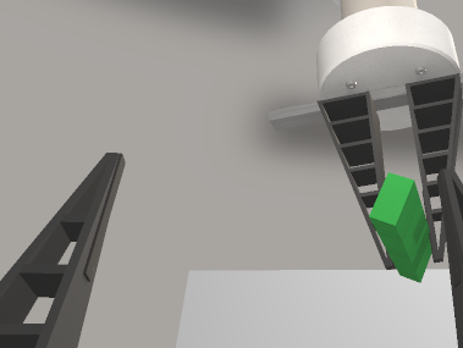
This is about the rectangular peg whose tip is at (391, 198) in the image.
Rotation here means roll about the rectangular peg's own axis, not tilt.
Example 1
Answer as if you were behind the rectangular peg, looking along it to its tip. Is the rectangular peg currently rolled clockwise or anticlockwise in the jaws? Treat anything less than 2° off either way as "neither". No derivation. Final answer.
Anticlockwise
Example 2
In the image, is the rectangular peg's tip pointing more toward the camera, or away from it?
Toward
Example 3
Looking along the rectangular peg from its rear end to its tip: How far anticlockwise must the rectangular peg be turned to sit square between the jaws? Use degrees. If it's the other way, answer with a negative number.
-29
